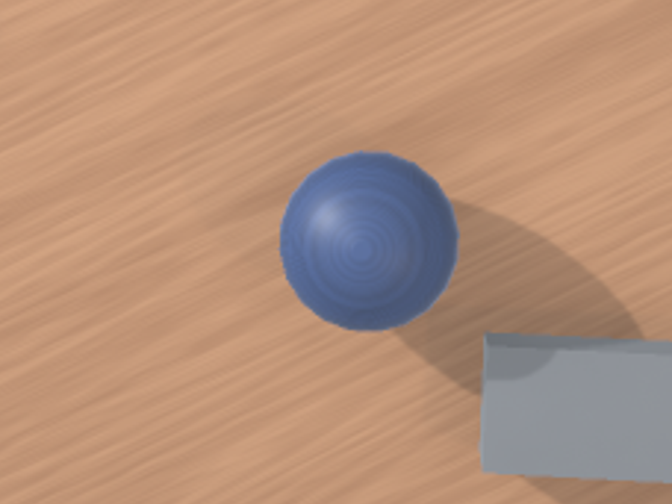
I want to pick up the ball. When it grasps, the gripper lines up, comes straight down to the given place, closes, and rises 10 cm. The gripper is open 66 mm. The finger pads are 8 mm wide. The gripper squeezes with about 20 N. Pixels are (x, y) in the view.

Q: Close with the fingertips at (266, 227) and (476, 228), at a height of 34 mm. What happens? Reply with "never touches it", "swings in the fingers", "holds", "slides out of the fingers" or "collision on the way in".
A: holds
